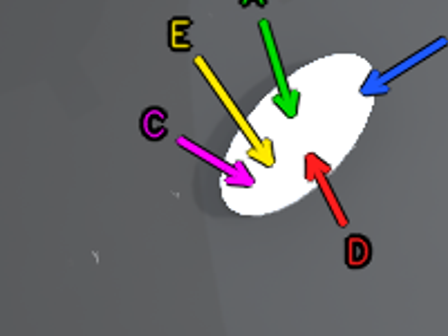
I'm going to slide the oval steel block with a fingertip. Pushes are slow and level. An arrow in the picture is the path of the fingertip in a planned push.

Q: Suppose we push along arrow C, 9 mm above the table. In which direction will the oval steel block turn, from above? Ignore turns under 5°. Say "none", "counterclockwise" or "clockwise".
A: counterclockwise
